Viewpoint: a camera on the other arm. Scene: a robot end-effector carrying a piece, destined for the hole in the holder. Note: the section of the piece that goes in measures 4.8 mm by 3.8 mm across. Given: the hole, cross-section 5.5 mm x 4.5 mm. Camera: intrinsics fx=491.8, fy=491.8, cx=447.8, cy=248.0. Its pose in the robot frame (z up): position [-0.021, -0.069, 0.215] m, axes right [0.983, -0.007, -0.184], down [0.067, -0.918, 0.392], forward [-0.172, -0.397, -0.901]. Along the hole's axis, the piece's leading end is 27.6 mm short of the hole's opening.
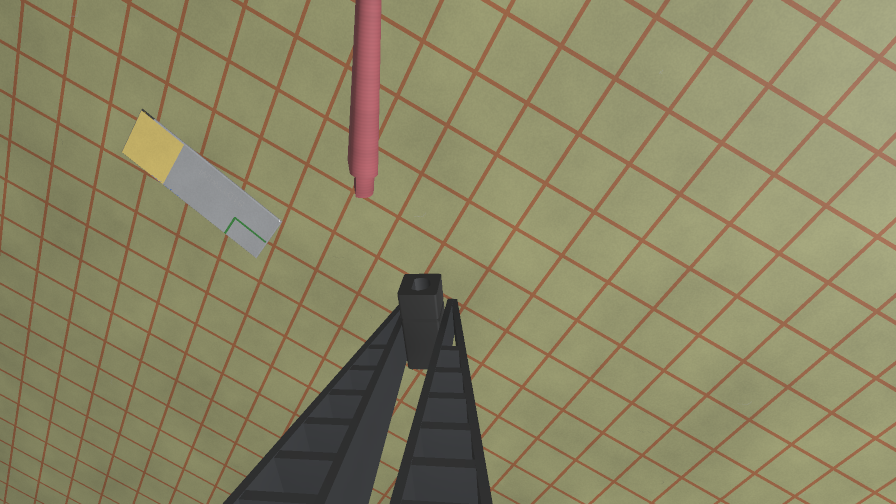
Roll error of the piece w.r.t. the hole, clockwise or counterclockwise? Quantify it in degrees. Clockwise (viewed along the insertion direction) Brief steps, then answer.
Across its tip, its midline runs from (352, 192) to (371, 192)
Matched to the hole, that would run from (352, 190) to (370, 194)
So it's rolled about 20° counterclockwise
=> Counterclockwise, 20°

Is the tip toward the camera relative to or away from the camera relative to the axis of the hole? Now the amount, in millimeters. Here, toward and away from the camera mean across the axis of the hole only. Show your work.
Tip at (361, 192), hole at (419, 284)
Gap along the axis ≈ 27.6 mm
Pushed straight in, it lands at (380, 303)
Its miss has a component of 13.8 px toward the camera
Scale that way ≈ 2.3 px/mm
Offset = 13.8 / 2.3 = 6.0 mm
=> Toward, 6.0 mm

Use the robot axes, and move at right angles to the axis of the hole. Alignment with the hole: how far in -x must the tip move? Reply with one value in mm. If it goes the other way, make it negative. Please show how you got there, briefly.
Move right ≈ 9.8 mm, along [0.94, 0.08, -0.33]
Move away from the camera ≈ 6.0 mm, along [-0.34, 0.08, -0.94]
x: 9.8 × 0.94 + 6.0 × -0.34 = 7.2 mm
=> -7.2

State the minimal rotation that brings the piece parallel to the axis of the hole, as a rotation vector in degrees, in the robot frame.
[-4, -1, 13]

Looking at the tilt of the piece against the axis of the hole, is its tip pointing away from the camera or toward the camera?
Away

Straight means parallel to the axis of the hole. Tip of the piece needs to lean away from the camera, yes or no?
No

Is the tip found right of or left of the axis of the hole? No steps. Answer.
Left

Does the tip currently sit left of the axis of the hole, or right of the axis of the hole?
Left

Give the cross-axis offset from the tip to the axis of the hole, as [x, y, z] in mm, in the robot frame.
[7.2, 1.2, -8.9]

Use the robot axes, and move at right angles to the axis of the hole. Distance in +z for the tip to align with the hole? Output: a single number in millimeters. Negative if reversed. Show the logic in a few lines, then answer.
Move right ≈ 9.8 mm, along [0.94, 0.08, -0.33]
Move away from the camera ≈ 6.0 mm, along [-0.34, 0.08, -0.94]
z: 9.8 × -0.33 + 6.0 × -0.94 = -8.9 mm
=> -8.9

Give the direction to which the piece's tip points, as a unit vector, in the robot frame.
[-0.17, -0.97, -0.17]

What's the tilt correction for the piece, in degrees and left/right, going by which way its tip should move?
11° right
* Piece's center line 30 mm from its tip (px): (367, 36)
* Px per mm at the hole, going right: 4.1
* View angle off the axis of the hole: 58°
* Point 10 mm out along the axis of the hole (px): (415, 247)
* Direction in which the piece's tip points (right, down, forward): [-0.13, 0.81, 0.57]
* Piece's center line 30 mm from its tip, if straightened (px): (334, 32)
